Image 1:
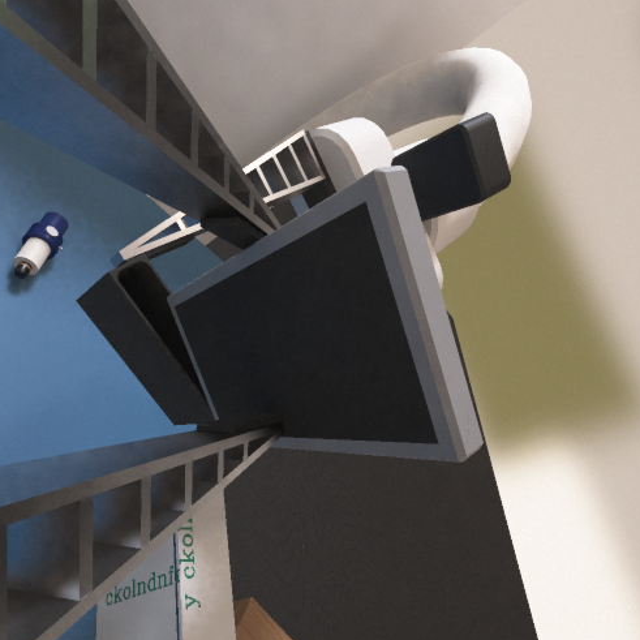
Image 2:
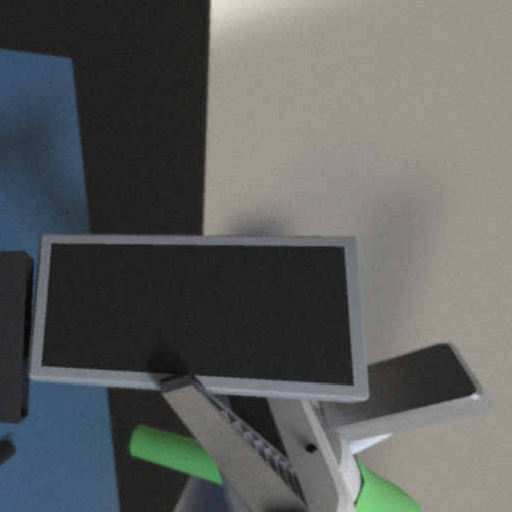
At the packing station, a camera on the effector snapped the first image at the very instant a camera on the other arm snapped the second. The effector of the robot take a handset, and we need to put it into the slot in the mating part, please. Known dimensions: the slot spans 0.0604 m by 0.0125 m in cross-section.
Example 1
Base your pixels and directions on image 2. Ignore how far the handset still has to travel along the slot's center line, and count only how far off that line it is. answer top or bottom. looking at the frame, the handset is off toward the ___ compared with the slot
top
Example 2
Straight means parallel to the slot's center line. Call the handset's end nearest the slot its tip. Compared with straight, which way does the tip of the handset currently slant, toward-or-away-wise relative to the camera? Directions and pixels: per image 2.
Toward the camera
